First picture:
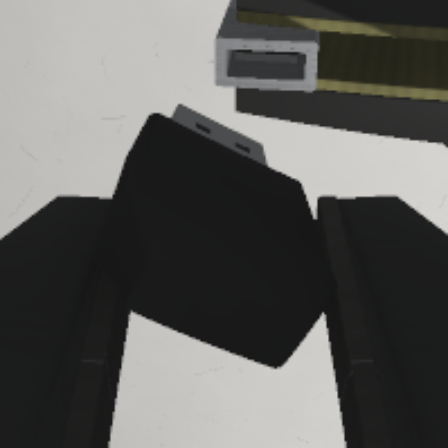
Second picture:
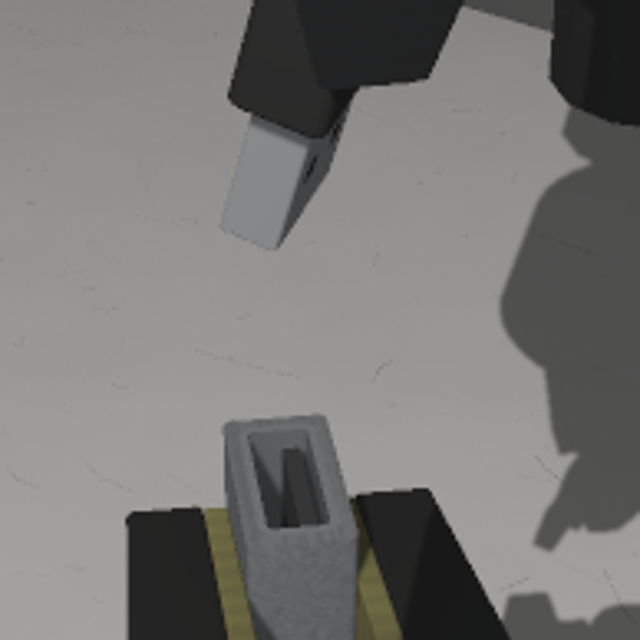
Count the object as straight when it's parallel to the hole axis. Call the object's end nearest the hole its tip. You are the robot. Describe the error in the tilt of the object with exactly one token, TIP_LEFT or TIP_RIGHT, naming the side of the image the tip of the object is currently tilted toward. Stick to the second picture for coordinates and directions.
TIP_LEFT
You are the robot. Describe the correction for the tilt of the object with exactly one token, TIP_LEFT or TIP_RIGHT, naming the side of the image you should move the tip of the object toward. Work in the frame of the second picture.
TIP_RIGHT
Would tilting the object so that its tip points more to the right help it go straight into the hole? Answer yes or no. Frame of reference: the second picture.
yes
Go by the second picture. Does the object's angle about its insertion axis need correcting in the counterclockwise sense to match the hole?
Yes.
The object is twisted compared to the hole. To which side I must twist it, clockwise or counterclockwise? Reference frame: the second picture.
Counterclockwise
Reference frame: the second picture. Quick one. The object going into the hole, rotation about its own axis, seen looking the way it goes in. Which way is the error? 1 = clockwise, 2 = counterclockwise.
1
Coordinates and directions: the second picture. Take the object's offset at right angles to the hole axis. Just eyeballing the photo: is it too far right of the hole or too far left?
It's too far left.
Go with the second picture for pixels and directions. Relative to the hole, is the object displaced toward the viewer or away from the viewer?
Away from the viewer
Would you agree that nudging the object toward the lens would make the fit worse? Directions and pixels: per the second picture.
No
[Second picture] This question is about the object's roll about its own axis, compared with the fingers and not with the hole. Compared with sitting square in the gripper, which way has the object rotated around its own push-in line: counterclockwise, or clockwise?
It has rotated clockwise, by 28.2 degrees.
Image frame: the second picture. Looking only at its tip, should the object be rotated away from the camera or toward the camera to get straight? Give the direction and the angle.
Toward the camera, 7.8°
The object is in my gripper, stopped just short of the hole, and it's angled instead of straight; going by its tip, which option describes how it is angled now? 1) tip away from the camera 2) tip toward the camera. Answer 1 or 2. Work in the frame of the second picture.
1
